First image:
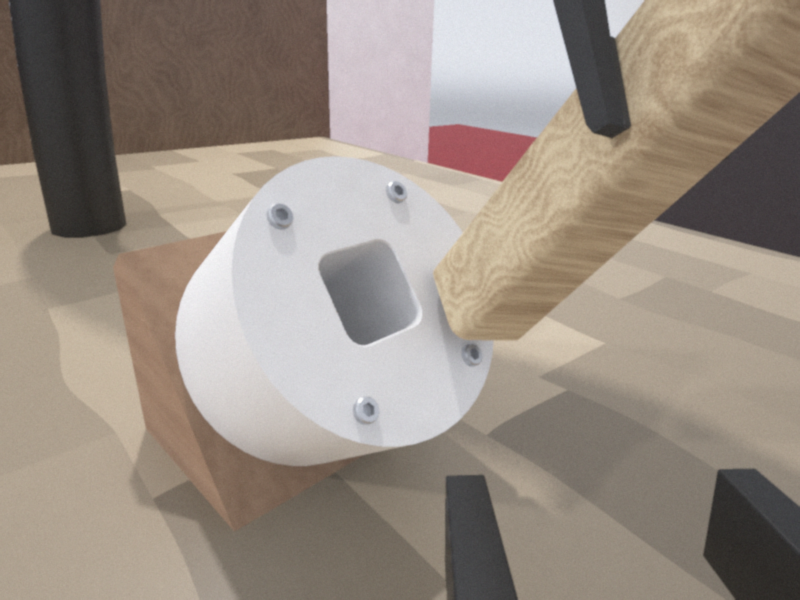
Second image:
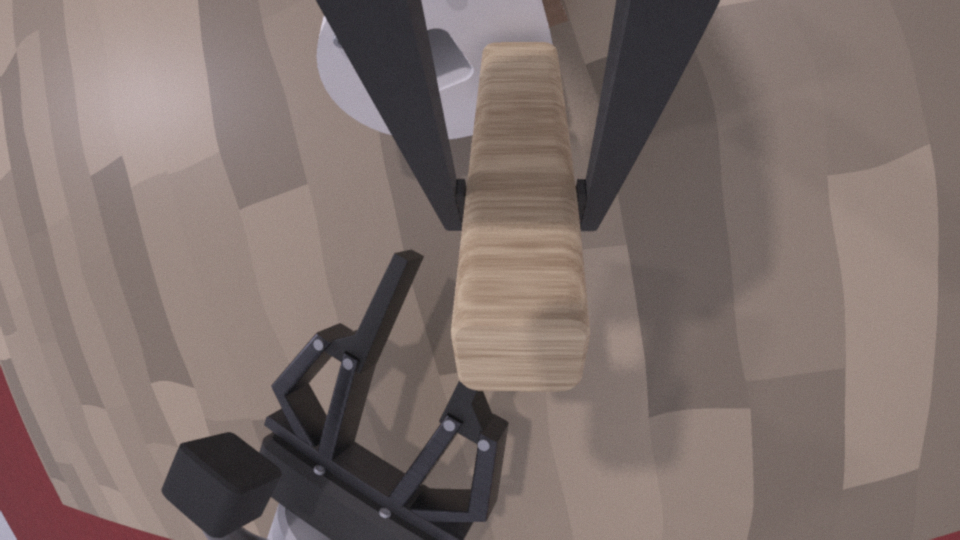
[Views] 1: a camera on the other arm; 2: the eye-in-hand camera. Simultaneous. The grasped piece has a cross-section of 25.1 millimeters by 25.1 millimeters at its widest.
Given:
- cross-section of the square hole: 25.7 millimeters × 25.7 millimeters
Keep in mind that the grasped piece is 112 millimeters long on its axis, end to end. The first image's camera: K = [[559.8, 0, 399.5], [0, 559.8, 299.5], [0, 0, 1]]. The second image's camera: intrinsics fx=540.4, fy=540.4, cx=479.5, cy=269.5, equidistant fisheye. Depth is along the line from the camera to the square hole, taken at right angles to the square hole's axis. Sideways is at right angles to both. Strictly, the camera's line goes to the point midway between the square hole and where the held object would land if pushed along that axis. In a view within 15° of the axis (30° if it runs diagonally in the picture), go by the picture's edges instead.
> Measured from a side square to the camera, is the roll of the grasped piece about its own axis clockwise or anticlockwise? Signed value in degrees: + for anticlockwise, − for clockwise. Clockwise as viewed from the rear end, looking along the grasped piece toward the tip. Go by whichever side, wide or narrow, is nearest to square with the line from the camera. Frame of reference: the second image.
0.0

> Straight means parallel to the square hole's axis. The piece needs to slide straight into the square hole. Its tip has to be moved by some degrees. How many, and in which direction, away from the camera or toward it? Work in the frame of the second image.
14.8 degrees, toward the camera.

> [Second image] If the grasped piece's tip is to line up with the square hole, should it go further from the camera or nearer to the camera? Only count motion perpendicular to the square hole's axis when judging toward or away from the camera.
nearer

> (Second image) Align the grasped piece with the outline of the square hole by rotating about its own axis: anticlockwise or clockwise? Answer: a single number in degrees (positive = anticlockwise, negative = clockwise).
22.4

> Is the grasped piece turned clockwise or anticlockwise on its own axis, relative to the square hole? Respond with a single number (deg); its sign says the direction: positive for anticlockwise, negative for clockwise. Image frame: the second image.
-22.4
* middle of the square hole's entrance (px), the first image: (372, 290)
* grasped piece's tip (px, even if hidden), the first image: (476, 304)
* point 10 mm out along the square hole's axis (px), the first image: (393, 277)
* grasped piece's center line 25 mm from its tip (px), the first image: (526, 250)
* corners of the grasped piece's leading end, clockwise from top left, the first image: (431, 269), (495, 274), (521, 339), (454, 338)
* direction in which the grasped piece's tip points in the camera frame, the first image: [-0.42, 0.56, 0.72]
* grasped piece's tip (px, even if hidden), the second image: (520, 73)
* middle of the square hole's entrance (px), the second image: (426, 64)
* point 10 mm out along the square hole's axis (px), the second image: (427, 84)
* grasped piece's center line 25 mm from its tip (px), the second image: (520, 111)
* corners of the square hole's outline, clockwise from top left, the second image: (375, 55), (442, 24), (476, 74), (413, 100)
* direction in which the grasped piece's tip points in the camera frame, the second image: [0.05, -0.75, 0.66]
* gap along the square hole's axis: 5.6 mm
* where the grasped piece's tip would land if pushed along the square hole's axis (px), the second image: (518, 63)
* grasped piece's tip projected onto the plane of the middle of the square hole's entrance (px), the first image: (463, 310)
